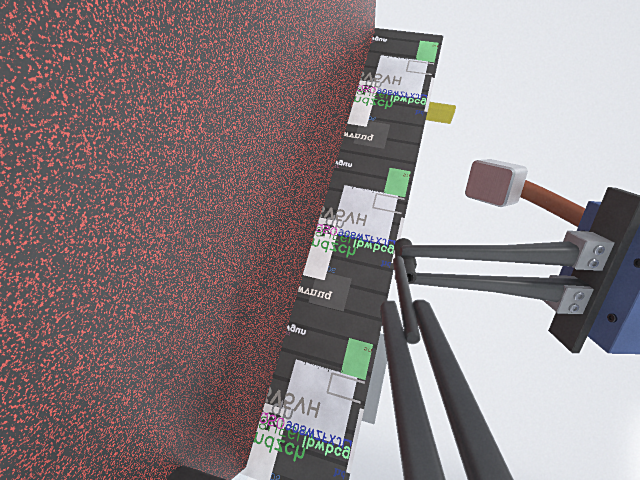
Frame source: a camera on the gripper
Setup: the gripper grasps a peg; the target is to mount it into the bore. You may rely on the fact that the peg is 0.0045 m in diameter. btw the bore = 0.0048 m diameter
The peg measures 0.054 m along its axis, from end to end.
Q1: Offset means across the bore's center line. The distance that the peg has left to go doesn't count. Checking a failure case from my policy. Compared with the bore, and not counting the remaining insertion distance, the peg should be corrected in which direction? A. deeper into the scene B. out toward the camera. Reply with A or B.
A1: A

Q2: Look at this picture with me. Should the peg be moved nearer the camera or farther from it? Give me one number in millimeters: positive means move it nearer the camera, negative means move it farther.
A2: -21.6 mm

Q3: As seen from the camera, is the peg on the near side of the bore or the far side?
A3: near

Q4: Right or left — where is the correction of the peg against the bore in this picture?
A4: Right

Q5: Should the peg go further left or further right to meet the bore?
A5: right

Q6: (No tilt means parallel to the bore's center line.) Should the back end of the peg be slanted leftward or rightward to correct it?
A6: It should be slanted leftward.
